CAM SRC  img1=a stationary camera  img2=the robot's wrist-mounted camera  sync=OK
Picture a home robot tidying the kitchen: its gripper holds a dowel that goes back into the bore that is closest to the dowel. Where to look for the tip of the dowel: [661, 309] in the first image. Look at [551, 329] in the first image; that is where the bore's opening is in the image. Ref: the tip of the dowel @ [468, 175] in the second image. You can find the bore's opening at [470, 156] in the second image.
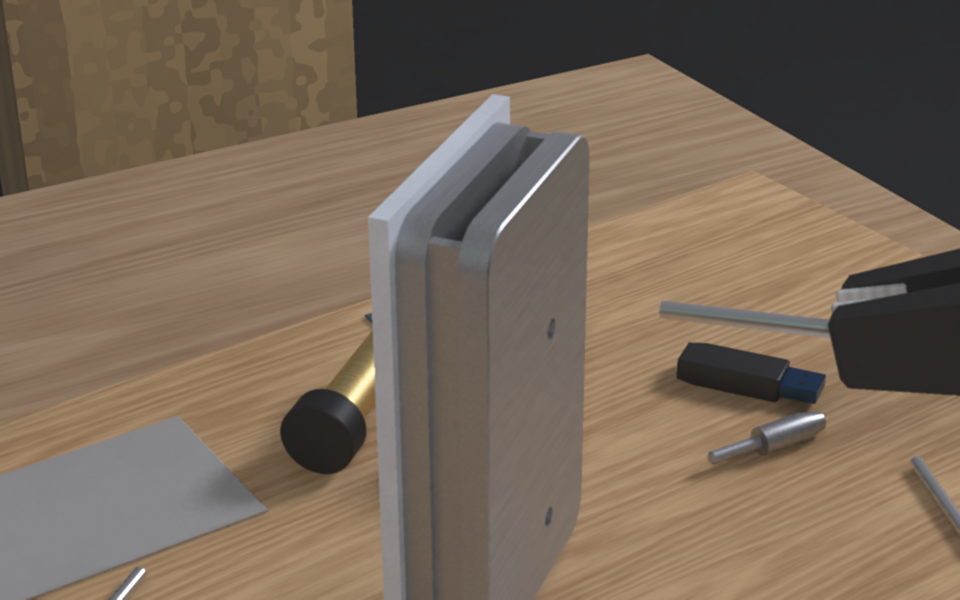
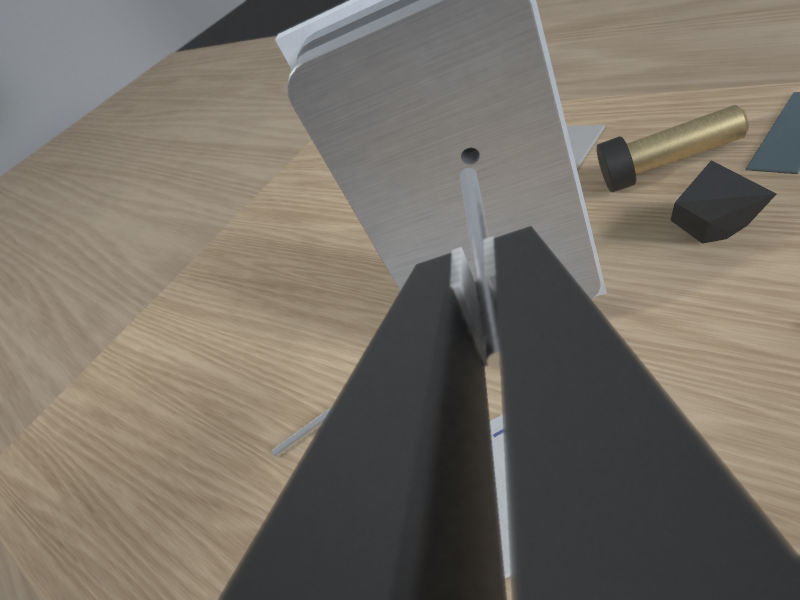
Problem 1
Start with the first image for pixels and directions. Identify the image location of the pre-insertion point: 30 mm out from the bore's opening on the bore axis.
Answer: [674, 353]
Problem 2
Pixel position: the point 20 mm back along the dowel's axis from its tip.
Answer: [748, 319]
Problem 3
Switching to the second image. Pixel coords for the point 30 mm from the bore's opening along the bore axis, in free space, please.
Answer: [477, 218]
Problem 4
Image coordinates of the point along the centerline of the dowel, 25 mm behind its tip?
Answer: [478, 233]
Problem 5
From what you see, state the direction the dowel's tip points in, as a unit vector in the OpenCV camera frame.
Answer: [0.01, -0.65, 0.76]
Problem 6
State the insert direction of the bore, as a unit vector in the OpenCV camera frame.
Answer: [0.03, -0.70, 0.72]
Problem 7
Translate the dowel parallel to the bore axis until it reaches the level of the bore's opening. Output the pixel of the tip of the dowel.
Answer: [462, 124]
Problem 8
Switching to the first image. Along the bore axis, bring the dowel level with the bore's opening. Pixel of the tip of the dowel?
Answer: [553, 289]
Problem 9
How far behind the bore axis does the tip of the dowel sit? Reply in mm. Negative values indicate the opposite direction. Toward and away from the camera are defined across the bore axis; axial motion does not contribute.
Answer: -4.2
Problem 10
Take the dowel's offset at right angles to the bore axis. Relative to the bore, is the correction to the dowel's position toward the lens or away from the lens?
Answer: Away from the lens
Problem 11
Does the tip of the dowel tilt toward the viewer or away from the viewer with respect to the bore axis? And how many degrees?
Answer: 1° toward
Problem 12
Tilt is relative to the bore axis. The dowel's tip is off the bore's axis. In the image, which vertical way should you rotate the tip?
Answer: Up
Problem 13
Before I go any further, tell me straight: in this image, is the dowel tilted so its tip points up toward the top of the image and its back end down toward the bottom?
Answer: No
